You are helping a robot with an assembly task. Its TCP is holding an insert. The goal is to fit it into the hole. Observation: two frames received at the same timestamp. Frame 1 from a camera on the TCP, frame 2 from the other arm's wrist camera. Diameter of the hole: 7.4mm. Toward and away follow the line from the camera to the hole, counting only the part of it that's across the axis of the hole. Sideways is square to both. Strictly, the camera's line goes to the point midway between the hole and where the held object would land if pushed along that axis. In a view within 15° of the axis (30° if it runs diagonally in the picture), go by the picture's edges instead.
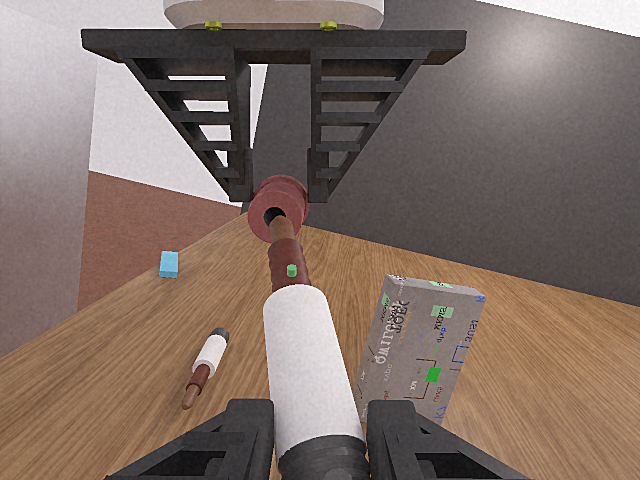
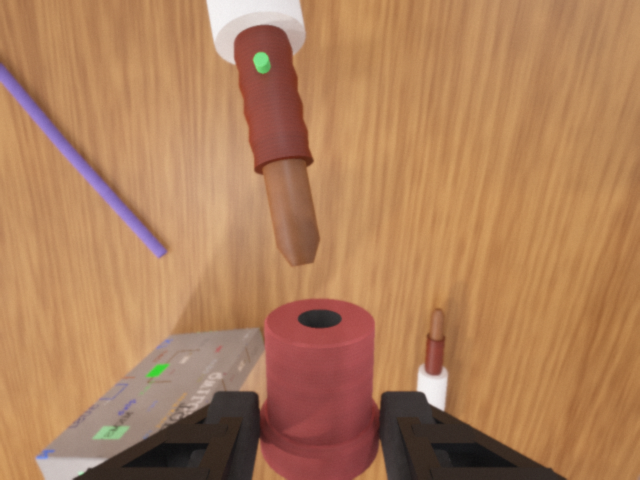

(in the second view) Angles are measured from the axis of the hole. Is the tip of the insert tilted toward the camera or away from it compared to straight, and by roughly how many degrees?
Toward the camera, 18°
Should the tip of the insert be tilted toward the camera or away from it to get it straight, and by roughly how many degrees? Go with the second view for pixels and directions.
Away from the camera, 18°
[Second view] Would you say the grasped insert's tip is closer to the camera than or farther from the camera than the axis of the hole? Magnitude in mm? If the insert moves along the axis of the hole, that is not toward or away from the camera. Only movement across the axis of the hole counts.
closer, 1.8 mm
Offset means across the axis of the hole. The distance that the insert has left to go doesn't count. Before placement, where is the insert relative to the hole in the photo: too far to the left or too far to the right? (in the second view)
It's too far to the left.
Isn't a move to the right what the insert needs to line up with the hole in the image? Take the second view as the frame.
Yes
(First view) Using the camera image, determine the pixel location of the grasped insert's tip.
(279, 220)
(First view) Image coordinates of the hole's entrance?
(274, 217)
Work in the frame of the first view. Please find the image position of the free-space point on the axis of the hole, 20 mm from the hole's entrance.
(266, 236)
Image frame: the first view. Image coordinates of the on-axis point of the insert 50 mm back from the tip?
(304, 356)
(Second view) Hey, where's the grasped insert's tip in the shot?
(302, 264)
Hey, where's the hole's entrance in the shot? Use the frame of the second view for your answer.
(319, 318)
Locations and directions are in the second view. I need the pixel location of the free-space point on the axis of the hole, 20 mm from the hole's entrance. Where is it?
(319, 198)
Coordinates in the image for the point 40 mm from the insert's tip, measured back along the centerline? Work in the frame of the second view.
(257, 24)
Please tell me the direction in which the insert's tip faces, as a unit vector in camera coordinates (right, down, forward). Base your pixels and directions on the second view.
[0.19, 0.98, -0.08]
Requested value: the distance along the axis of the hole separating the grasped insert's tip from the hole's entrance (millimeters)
9.9 mm
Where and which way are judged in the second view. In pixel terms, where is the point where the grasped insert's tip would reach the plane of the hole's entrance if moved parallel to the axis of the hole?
(303, 323)
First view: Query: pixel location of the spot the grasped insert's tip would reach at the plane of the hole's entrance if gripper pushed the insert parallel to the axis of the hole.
(282, 212)
